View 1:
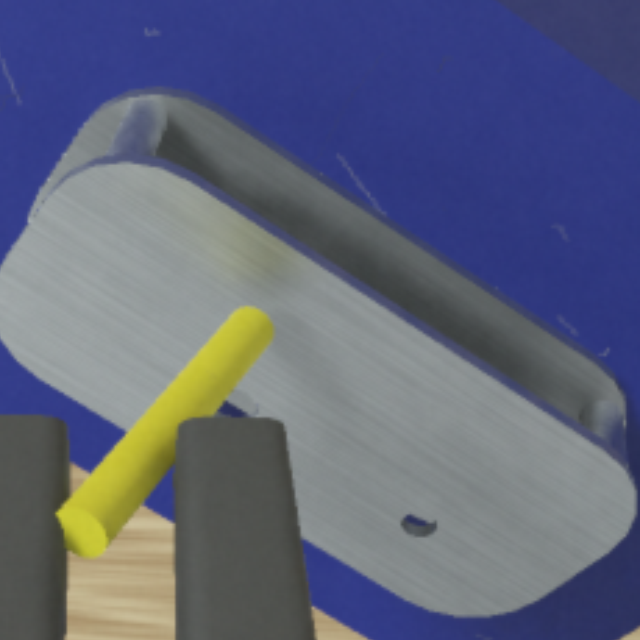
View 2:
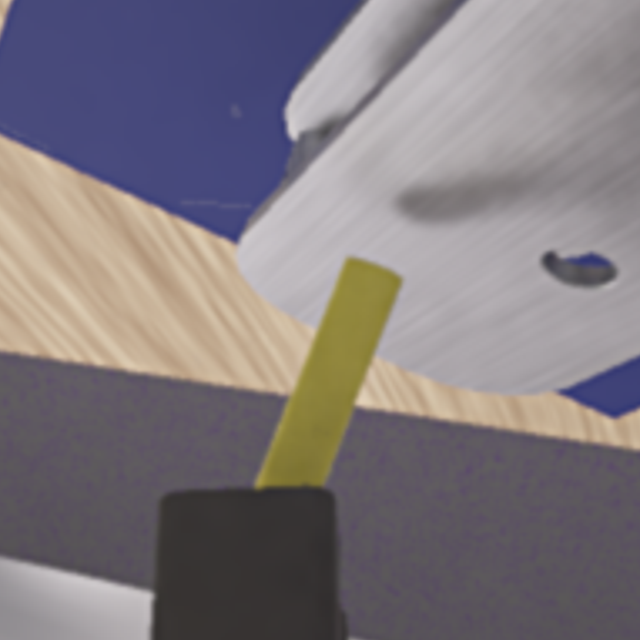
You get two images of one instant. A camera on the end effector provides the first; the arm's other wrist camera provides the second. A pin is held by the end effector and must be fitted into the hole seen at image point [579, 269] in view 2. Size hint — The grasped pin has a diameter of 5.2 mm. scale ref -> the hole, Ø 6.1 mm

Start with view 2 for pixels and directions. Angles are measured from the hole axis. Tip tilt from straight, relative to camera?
15° toward the camera.
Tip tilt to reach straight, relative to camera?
15° away from the camera.
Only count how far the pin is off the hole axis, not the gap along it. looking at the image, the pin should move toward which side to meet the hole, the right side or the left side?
the right side
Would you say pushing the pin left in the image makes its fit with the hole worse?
Yes
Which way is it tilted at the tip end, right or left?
right
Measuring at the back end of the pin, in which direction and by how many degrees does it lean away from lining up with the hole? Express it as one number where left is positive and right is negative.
+5°
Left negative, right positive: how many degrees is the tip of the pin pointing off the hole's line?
5°
